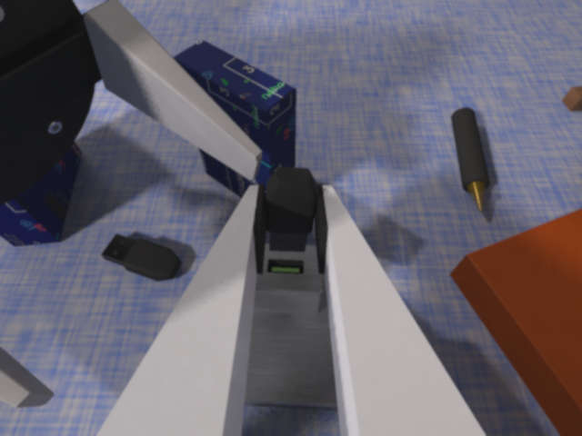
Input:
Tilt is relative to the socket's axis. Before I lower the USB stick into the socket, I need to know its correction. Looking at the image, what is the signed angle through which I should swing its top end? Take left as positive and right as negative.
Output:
3°

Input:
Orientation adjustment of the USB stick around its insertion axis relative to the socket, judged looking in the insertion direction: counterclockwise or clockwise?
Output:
clockwise

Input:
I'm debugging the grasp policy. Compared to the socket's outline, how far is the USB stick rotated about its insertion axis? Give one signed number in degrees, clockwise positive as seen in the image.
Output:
-3°

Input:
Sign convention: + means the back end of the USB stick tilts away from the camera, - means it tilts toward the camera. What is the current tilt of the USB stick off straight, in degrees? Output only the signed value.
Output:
+6

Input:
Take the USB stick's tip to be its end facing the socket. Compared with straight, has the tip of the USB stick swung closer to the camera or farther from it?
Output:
closer

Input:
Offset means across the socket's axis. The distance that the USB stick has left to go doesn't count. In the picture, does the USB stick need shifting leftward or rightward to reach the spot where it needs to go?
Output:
It needs shifting leftward.

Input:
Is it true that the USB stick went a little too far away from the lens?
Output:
Yes

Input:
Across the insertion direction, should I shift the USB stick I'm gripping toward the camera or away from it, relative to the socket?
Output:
I should shift it toward the camera.
